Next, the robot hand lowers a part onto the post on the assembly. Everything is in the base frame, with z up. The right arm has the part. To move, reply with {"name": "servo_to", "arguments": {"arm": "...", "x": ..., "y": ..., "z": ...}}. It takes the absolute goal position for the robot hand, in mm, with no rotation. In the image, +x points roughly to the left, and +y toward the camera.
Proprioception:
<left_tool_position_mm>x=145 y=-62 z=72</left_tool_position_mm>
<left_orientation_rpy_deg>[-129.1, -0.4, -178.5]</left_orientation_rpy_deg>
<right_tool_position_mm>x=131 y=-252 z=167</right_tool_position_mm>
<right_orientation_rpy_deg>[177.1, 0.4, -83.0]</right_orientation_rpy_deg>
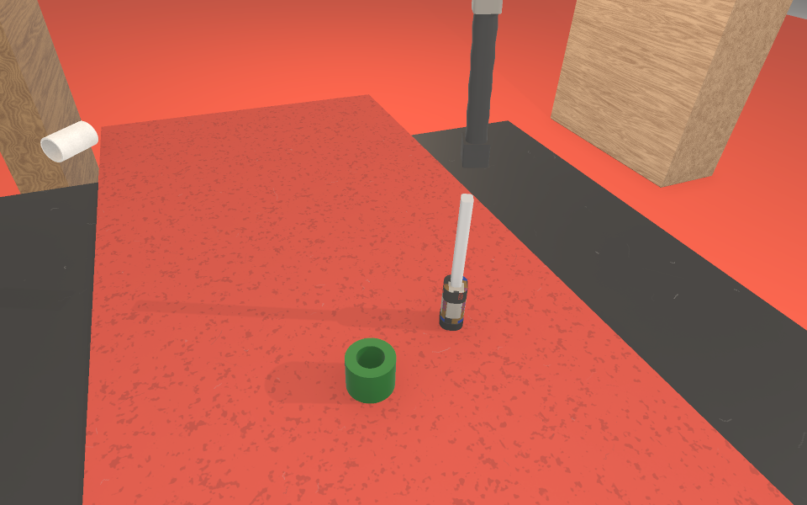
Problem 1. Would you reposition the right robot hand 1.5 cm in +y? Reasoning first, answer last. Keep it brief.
Now at x=131 y=-252 z=167
Move by x=0 y=15 z=0
x: 131 + 0 = 131
y: -252 + 15 = -237
z: 167 + 0 = 167
=> {"name": "servo_to", "arguments": {"arm": "right", "x": 131, "y": -237, "z": 167}}
